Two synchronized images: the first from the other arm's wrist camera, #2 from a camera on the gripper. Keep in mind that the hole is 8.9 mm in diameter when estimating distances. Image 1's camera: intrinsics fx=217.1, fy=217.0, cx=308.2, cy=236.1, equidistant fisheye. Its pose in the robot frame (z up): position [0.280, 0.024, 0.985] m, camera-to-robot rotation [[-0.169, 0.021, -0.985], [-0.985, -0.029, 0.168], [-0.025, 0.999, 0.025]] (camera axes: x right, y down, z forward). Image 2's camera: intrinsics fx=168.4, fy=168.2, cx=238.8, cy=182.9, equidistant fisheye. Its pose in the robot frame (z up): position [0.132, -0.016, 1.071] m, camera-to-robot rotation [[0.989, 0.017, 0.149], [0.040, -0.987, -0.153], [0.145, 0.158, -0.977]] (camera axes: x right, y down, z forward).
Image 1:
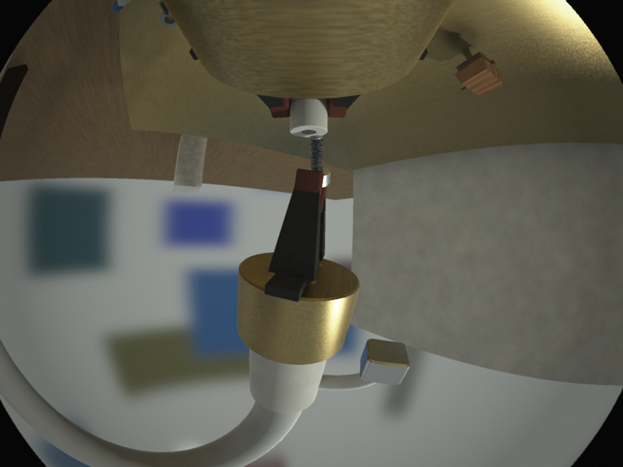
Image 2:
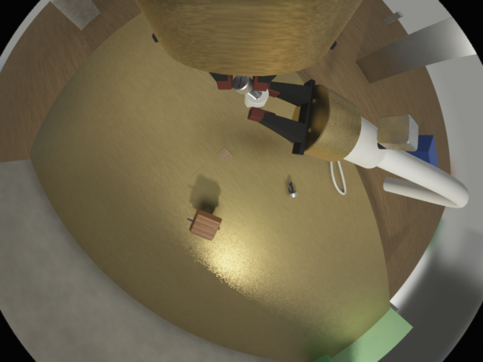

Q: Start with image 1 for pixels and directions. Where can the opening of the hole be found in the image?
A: x=308, y=132
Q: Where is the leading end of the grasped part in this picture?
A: x=316, y=136
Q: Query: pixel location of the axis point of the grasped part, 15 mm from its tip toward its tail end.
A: x=317, y=160
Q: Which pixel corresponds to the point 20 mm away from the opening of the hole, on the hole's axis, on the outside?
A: x=308, y=165
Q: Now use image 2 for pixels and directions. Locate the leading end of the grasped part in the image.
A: x=257, y=95
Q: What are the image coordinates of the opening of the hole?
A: x=257, y=92
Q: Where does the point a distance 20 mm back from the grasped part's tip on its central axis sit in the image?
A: x=246, y=86
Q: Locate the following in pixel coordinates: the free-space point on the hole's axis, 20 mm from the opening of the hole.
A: x=259, y=83
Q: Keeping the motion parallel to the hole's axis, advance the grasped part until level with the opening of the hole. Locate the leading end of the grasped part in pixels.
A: x=256, y=97
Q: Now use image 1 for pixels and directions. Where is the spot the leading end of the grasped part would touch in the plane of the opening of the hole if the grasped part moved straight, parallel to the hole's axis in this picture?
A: x=316, y=131
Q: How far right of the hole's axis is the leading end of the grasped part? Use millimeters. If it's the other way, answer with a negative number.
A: 4
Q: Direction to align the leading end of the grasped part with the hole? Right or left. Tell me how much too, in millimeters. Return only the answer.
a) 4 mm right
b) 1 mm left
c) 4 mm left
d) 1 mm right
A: c
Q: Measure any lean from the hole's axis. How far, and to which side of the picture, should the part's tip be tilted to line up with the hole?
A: 2° to the right
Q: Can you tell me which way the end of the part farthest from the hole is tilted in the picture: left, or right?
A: Right
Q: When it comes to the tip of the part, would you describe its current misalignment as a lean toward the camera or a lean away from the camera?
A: Toward
